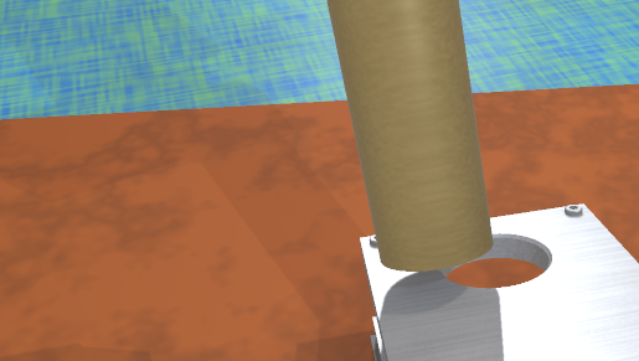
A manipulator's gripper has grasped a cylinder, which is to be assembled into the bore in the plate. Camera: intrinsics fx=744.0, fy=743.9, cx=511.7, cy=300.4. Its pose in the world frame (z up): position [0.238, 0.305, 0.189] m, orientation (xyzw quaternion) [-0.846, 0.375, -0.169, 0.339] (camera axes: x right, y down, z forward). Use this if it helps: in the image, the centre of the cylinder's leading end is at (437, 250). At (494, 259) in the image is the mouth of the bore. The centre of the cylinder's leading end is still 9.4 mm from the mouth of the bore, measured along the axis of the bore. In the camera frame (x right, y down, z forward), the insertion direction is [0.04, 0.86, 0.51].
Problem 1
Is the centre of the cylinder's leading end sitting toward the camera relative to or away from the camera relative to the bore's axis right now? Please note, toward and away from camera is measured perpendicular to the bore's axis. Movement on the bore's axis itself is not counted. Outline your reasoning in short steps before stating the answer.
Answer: Leading end at (437, 250), bore at (494, 259)
Gap along the axis ≈ 9.4 mm
Pushed straight in, it lands at (440, 280)
Its miss has a component of 17.5 px toward the camera
Scale that way ≈ 1.68 px/mm
Offset = 17.5 / 1.68 = 10.4 mm
Answer: Toward
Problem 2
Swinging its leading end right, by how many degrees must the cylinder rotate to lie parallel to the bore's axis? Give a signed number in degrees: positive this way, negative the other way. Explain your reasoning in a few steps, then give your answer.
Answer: Leading end at (437, 250)
50 mm back along its center line: (403, 58)
If it were straight, that would be at (417, 61)
The difference has a component of 15.2 px left
At about 4.19 px/mm, that's 15.2 / 4.19 = 3.6 mm
Its rear end leans asin(3.6 / 50) = 4° that way, so its leading end points right
Answer: -4
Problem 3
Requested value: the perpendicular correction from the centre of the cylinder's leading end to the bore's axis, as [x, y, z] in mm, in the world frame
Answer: [18.4, -3.4, -1.9]
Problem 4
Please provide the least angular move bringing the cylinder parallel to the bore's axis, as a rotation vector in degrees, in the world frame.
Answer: [9, -3, -1]
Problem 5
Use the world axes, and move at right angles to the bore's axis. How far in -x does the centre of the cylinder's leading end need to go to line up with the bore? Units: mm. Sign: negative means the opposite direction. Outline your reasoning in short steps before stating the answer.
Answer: Move right ≈ 15.7 mm, along [0.73, -0.68, 0.05]
Move away from the camera ≈ 10.4 mm, along [0.67, 0.70, -0.26]
x: 15.7 × 0.73 + 10.4 × 0.67 = 18.4 mm
Answer: -18.4
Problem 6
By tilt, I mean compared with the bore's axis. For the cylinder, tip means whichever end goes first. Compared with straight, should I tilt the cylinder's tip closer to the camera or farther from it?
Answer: Farther from the camera.
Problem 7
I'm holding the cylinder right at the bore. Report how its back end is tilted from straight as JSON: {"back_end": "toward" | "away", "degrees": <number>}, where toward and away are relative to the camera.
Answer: {"back_end": "away", "degrees": 8}
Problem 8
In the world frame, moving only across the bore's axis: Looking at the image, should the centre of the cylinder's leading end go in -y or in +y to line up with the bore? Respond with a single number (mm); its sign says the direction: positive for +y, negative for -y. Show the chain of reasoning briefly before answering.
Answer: Move right ≈ 15.7 mm, along [0.73, -0.68, 0.05]
Move away from the camera ≈ 10.4 mm, along [0.67, 0.70, -0.26]
y: 15.7 × -0.68 + 10.4 × 0.7 = -3.4 mm
Answer: -3.4
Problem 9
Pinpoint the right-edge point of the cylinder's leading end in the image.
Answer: (493, 242)
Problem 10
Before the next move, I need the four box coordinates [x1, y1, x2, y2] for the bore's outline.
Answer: [439, 234, 548, 286]
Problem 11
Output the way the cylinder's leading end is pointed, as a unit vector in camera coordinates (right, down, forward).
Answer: [0.12, 0.91, 0.39]
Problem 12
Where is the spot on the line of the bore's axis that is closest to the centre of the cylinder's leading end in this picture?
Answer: (492, 229)
